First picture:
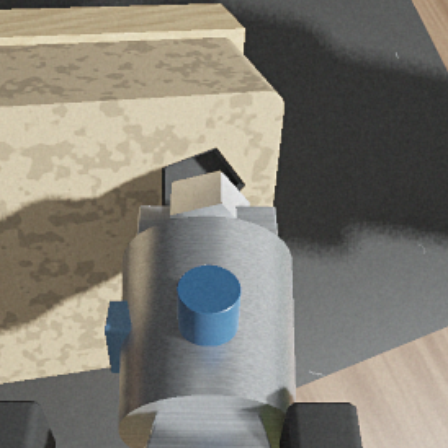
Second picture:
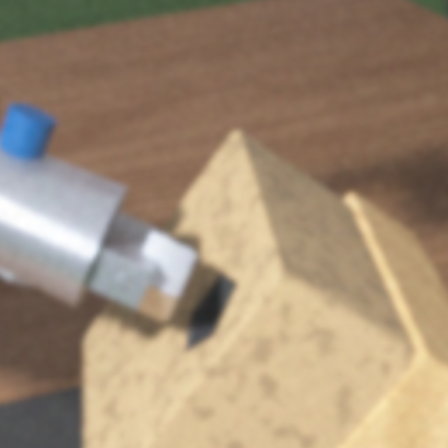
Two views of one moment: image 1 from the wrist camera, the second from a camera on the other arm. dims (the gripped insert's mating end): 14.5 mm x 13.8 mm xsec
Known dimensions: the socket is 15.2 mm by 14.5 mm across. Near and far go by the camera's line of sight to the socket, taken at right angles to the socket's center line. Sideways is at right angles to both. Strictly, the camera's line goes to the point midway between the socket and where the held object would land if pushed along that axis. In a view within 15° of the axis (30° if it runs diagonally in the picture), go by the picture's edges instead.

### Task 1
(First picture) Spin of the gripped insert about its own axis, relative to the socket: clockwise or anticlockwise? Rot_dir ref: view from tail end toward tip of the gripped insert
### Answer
Anticlockwise

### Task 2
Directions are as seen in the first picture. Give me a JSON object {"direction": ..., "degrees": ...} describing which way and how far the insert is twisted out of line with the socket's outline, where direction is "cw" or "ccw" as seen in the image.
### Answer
{"direction": "ccw", "degrees": 3}

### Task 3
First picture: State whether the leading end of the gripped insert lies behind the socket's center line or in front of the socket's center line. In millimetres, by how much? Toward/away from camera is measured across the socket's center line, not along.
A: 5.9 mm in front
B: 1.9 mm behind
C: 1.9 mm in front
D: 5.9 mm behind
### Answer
C

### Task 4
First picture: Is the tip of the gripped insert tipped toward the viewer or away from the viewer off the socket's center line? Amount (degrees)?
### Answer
Toward, 5°

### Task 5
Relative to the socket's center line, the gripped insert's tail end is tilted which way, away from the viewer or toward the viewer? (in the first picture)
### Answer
Away
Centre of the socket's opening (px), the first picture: (199, 189)
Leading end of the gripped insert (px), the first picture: (206, 199)
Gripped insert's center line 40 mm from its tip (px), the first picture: (207, 397)
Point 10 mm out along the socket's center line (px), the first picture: (213, 217)
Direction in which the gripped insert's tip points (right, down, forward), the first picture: [0.00, -0.71, 0.70]
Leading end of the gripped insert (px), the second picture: (183, 284)
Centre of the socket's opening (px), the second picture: (209, 311)
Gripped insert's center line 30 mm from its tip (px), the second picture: (26, 213)
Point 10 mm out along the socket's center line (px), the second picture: (163, 285)
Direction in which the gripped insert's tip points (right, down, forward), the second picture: [0.90, 0.39, 0.18]
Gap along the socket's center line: 6.9 mm
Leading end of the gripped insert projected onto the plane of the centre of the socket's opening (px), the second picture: (215, 302)
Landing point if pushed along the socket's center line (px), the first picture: (197, 180)
